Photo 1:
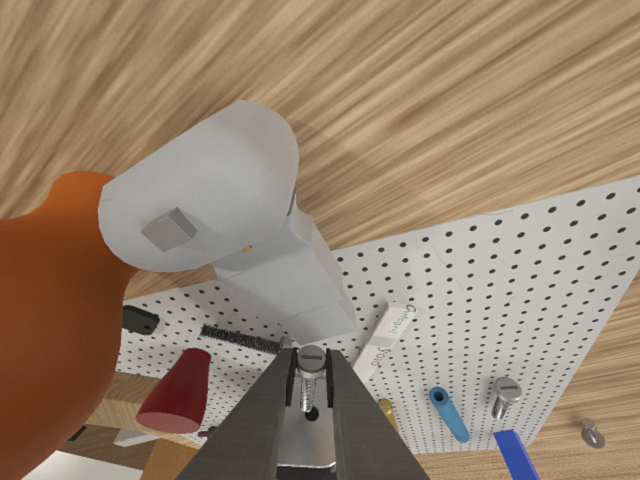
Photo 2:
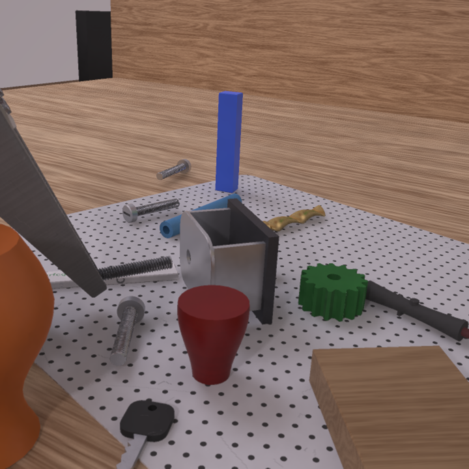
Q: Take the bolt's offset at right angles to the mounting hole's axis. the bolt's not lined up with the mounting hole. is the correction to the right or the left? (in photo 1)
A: to the right
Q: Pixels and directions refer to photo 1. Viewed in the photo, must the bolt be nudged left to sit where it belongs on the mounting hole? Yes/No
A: No
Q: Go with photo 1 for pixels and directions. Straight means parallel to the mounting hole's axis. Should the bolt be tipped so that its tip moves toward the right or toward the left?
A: Its tip should move toward the left.
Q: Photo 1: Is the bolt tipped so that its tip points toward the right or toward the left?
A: Its tip points toward the right.
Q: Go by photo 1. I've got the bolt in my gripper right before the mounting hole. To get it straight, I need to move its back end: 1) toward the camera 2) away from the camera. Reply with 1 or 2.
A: 1
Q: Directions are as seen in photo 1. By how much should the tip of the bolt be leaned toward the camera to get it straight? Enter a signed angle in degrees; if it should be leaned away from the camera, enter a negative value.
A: -3°
